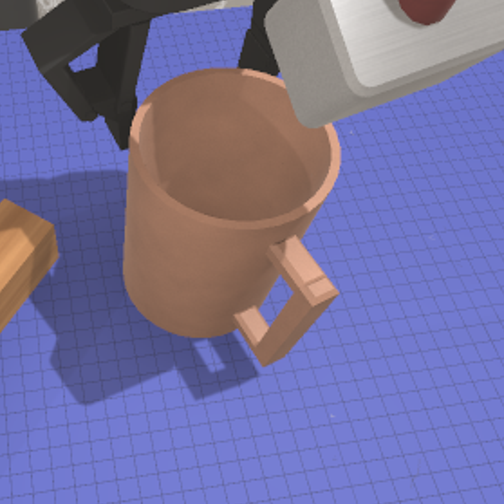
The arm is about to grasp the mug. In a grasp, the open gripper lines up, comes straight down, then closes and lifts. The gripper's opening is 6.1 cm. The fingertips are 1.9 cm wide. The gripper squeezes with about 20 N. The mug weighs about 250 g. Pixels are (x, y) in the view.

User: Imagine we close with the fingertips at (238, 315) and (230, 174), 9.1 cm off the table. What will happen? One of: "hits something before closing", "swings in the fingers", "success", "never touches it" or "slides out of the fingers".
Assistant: success
